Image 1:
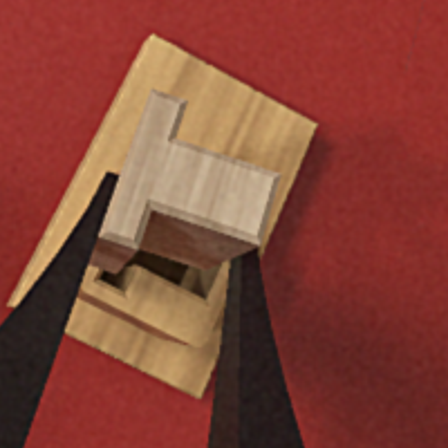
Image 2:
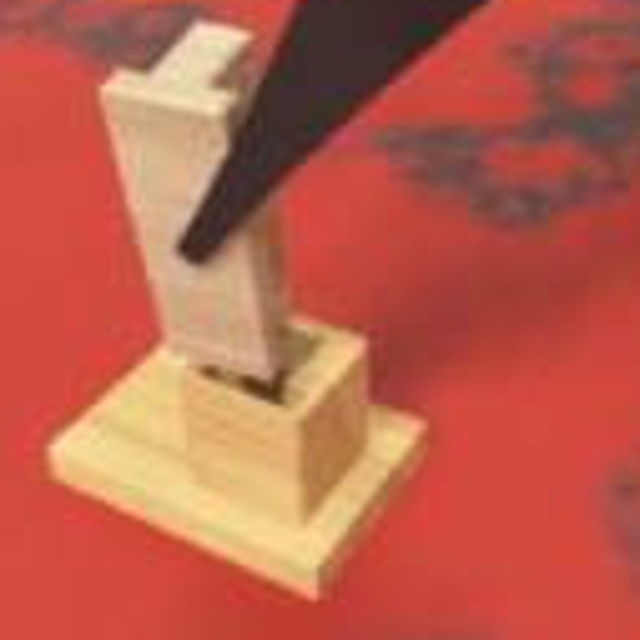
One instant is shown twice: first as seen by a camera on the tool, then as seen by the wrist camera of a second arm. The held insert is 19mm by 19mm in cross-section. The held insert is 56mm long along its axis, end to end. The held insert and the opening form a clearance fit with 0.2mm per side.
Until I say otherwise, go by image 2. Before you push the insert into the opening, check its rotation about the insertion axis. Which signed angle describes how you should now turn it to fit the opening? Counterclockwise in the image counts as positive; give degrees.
-7.3°
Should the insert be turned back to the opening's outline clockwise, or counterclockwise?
clockwise
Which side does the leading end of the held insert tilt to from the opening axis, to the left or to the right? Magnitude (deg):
Right, 4.5°
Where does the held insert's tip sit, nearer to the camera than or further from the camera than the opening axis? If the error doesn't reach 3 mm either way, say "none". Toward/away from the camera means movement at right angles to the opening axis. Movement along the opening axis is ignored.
Nearer
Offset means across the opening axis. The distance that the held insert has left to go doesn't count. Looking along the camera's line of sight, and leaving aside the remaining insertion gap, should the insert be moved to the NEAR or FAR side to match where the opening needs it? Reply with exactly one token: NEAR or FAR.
FAR
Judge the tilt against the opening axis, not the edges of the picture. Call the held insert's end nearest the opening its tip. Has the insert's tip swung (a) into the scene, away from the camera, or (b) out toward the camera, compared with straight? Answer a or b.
a
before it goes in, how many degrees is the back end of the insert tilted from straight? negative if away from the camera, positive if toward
+7.8°
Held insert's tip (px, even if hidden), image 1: (160, 227)
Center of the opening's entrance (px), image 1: (172, 251)
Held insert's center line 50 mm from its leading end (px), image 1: (194, 190)
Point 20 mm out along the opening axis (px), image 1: (201, 249)
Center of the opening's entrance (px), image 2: (274, 357)
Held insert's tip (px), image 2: (245, 331)
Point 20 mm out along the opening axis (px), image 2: (269, 267)
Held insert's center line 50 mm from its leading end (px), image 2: (199, 93)
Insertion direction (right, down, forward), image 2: [-0.01, 0.82, 0.57]
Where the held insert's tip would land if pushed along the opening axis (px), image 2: (249, 373)
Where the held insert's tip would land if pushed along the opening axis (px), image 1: (147, 229)
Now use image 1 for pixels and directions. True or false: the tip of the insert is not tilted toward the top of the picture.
True
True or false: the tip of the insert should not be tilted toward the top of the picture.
False
